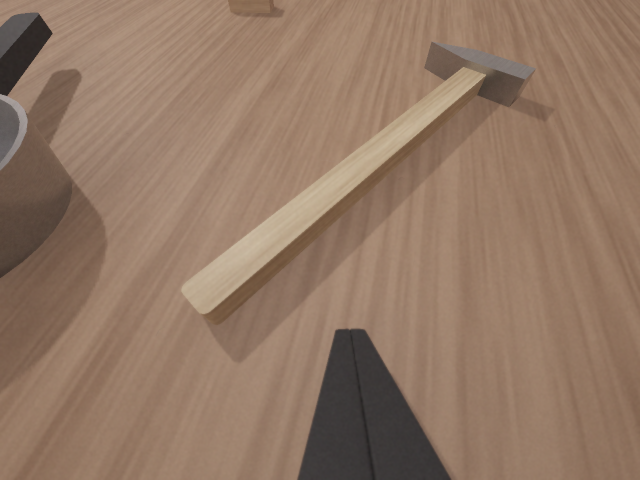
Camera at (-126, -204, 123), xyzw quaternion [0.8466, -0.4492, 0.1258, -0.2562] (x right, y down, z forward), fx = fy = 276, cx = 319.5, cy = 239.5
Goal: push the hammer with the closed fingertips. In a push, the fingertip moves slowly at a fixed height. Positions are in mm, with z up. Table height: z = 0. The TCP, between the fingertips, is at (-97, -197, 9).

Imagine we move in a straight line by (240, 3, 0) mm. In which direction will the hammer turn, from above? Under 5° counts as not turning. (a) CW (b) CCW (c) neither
b
